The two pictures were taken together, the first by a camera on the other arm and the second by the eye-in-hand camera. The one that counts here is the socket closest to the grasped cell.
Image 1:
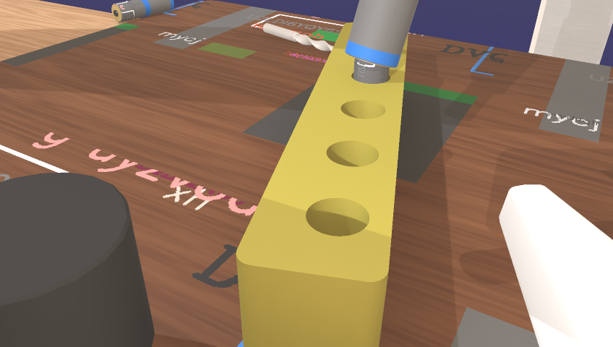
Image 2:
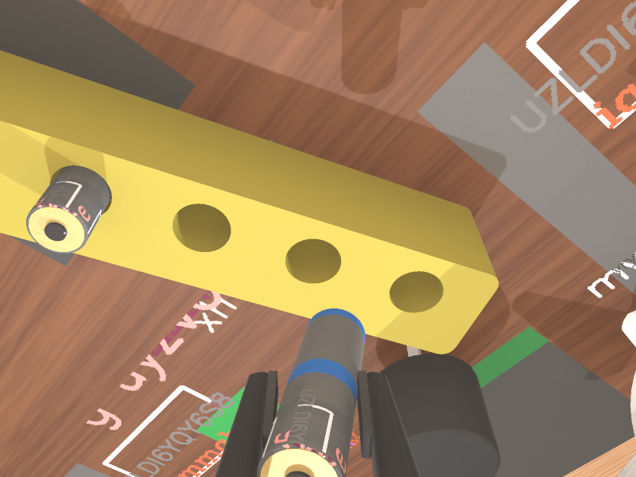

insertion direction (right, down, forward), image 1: [-0.02, 0.85, 0.52]
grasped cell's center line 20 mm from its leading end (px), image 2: (324,380)
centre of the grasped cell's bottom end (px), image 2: (335,334)
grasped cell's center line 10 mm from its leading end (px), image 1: (382,21)
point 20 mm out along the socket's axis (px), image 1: (356,91)
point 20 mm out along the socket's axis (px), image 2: (312,308)
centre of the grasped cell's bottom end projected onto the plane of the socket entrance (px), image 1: (362,162)
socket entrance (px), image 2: (313,261)
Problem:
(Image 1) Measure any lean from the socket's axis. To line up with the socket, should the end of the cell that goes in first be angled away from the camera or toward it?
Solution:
away
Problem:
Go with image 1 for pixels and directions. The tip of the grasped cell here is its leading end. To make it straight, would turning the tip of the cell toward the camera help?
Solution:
No
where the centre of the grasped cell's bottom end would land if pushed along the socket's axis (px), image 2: (333,257)
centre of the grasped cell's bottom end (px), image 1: (370,60)
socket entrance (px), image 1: (352,153)
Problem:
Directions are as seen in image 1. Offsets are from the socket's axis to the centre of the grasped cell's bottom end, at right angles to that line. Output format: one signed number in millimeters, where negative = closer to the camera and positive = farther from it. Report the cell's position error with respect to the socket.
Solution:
-5
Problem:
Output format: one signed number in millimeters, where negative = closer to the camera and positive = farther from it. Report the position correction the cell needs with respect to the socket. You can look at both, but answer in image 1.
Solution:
5
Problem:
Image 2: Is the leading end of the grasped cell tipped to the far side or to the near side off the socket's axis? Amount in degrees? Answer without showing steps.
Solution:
16 degrees to the far side
